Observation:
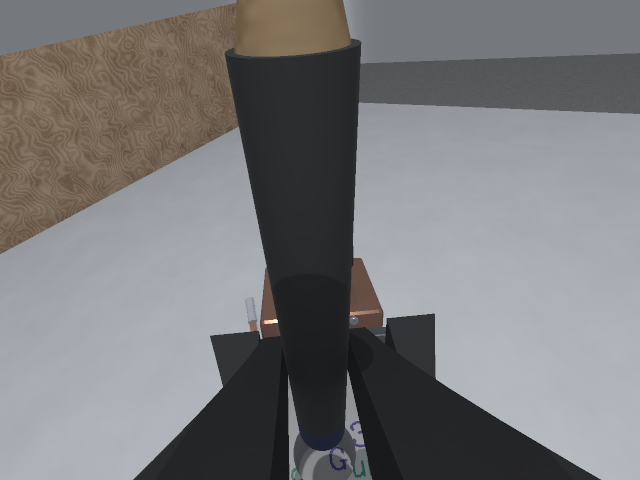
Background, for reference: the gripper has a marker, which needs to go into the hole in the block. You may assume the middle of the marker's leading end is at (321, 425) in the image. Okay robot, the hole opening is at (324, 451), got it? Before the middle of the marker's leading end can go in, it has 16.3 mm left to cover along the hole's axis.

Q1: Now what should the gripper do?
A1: It's lined up and straight, so guide it straight in.

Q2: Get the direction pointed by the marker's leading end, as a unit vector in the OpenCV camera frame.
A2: [0.06, 0.77, 0.64]

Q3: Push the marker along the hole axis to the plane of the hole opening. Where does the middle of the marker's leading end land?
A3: (323, 443)

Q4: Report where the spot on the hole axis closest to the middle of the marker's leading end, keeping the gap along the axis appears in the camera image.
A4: (323, 433)

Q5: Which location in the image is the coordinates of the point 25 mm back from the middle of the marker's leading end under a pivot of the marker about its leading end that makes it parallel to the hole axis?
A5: (319, 389)
